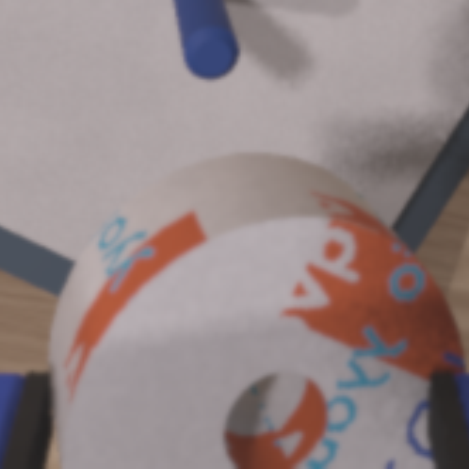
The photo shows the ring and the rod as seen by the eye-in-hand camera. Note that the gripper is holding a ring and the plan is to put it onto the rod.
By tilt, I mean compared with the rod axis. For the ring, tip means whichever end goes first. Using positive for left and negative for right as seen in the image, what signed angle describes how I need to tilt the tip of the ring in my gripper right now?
-9°
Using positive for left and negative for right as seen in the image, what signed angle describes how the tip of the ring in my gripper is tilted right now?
9°
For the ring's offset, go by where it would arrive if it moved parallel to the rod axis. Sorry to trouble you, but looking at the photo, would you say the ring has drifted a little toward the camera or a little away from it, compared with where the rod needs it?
away
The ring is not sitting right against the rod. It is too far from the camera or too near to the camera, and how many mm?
Too far from the camera, by 5.6 mm.
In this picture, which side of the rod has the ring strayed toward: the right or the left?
It has strayed toward the left.
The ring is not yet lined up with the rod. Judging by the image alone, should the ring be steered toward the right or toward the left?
Toward the right
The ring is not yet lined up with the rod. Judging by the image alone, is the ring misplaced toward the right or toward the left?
Toward the left
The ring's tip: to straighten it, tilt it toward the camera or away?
Toward, by 3°.
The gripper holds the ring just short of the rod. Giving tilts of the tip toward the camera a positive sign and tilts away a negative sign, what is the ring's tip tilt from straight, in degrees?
-3°
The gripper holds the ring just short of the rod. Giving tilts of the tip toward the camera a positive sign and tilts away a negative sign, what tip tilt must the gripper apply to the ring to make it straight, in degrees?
+3°
